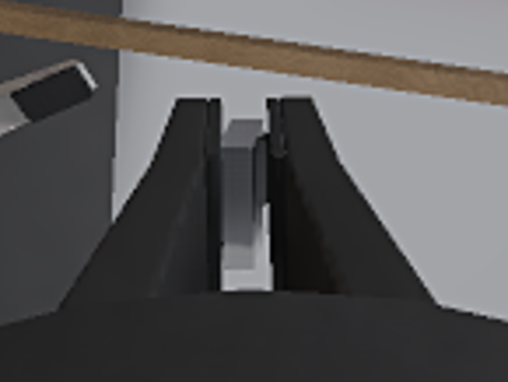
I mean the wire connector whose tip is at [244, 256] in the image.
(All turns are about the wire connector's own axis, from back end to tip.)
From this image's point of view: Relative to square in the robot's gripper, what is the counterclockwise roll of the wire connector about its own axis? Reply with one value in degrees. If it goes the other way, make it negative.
-10
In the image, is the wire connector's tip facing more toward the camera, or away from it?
away
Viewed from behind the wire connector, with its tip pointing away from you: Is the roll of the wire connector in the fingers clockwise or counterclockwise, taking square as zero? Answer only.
clockwise
